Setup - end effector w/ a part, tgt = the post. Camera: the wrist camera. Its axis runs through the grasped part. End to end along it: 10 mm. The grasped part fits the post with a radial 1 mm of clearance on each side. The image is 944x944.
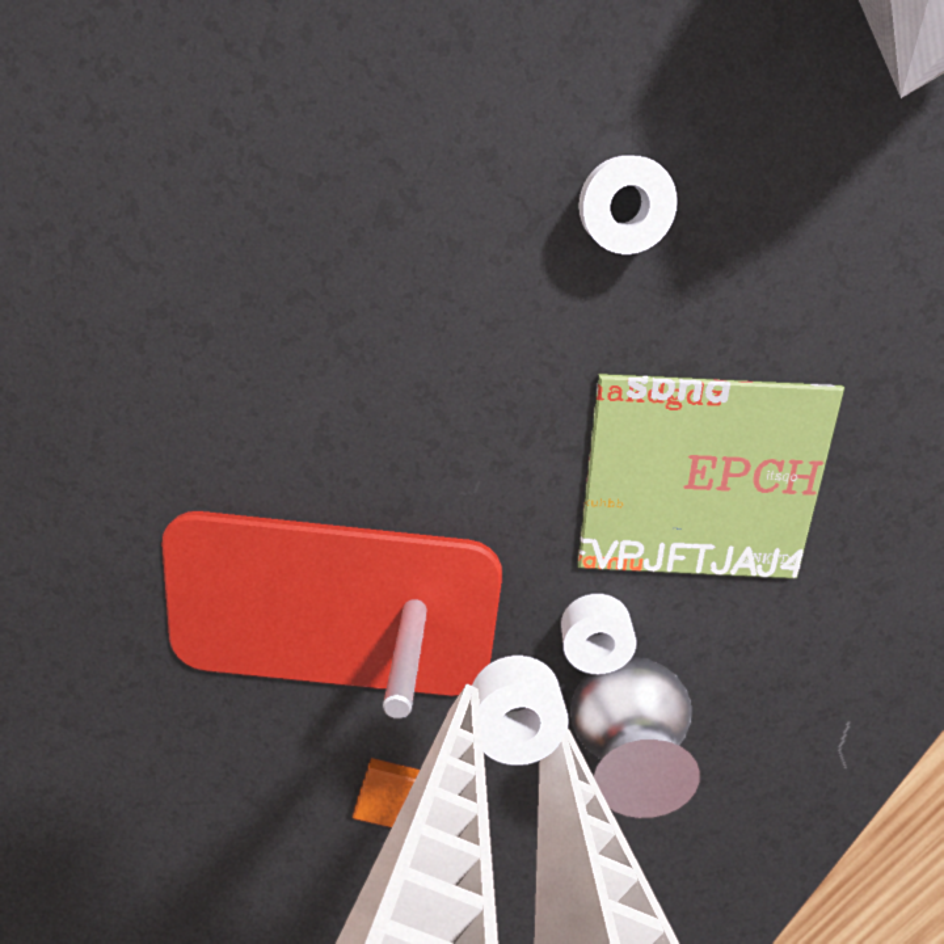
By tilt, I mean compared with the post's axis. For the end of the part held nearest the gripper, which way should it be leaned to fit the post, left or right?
left
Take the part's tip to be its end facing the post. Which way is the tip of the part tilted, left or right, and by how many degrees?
Left, 5 degrees
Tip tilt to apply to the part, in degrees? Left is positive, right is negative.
-5°
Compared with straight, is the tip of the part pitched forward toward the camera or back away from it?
The tip is pitched back away from the camera.
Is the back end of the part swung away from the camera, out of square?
No
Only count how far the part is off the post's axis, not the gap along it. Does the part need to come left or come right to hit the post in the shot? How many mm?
Left, 25.4 mm
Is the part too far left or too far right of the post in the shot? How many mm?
Right, 25.4 mm
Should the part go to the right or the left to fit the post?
It should go to the left.
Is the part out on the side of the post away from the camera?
No
